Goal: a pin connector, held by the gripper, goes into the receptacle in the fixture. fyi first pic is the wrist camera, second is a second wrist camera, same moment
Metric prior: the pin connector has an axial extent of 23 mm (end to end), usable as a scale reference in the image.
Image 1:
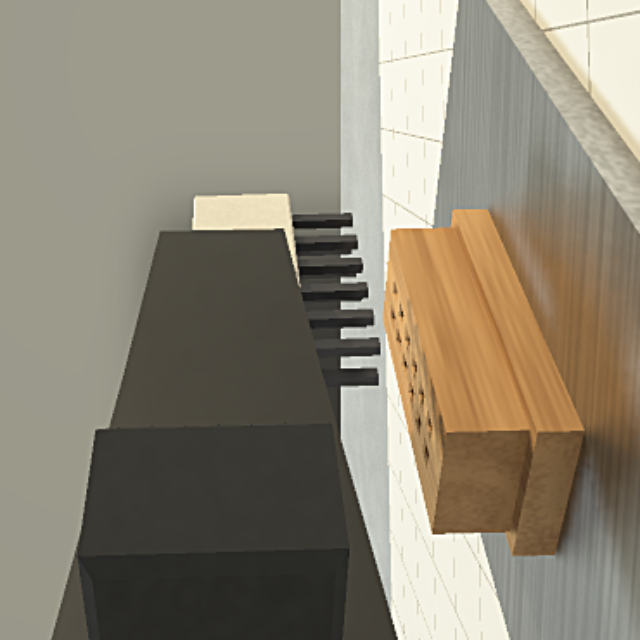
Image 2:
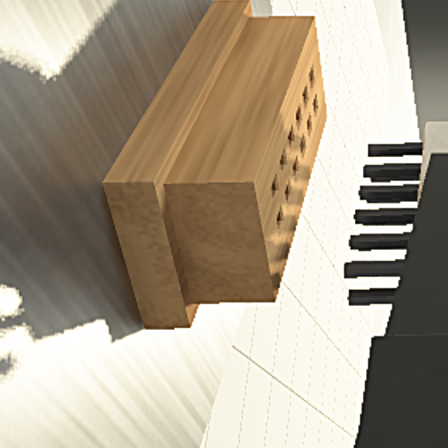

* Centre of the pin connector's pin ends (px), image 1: [364, 291]
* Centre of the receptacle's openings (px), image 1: [409, 366]
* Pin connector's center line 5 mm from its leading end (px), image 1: [327, 293]
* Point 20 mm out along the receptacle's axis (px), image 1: [270, 369]
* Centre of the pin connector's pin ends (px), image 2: [359, 218]
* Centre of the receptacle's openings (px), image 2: [297, 142]
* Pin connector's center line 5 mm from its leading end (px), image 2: [393, 217]
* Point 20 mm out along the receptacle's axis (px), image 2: [441, 140]
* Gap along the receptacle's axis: 7.3 mm
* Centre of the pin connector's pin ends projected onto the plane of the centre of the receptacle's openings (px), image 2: [309, 219]
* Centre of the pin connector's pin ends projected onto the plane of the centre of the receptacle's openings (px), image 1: [417, 290]
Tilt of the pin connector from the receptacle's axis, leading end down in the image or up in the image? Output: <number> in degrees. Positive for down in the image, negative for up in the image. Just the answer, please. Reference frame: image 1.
-1
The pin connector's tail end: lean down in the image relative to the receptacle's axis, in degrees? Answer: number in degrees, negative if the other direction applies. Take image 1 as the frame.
1
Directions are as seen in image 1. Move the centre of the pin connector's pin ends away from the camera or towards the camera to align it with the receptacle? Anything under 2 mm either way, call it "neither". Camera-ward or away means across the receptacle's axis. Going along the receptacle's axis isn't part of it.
Away
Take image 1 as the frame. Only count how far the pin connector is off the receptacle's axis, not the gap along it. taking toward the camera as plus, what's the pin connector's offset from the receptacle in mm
+9.7 mm
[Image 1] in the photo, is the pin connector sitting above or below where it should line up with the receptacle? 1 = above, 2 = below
1
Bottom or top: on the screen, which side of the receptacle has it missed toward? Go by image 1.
top
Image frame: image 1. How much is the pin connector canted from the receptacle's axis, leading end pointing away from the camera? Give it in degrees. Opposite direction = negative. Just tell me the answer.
-1
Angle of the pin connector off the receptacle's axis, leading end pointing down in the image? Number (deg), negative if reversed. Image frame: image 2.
1
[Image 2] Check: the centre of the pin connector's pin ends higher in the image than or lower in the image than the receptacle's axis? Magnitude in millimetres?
Lower, 10.7 mm
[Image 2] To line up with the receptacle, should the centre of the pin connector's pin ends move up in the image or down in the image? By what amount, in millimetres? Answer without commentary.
Up, 10.7 mm
